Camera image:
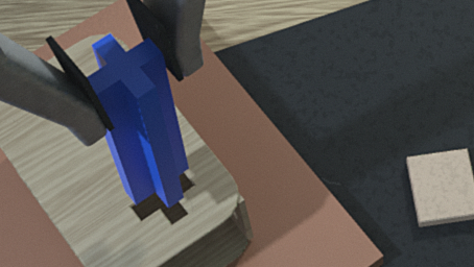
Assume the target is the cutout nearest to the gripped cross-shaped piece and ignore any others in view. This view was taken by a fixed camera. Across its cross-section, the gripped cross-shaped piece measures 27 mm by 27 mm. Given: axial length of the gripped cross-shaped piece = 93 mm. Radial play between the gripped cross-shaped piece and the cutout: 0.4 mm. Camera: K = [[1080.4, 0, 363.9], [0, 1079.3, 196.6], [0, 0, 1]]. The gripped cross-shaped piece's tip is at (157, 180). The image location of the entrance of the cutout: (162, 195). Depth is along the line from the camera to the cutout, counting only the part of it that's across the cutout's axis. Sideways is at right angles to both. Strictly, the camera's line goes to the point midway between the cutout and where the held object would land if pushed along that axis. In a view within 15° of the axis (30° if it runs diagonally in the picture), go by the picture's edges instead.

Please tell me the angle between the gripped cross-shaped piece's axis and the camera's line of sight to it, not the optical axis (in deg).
26°

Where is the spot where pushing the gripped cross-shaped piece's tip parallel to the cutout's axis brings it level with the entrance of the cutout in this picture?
(165, 200)

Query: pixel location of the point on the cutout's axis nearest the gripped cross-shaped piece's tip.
(153, 175)

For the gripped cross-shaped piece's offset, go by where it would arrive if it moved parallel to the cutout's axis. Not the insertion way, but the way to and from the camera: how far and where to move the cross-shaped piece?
2.8 mm farther from the camera

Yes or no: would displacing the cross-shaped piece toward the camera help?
No

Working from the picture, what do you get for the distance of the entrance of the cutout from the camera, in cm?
48.3 cm

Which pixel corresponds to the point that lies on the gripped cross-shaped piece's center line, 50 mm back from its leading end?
(140, 124)

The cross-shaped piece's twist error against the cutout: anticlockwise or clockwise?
The twist error is anticlockwise.

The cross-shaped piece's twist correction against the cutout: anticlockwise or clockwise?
The twist correction is clockwise.

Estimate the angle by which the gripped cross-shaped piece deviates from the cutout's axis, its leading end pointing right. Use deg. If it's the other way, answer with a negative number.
-3

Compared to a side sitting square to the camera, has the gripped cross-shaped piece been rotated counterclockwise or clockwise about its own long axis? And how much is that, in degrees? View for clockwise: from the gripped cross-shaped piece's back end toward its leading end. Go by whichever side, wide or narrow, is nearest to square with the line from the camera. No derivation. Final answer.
counterclockwise, 21°
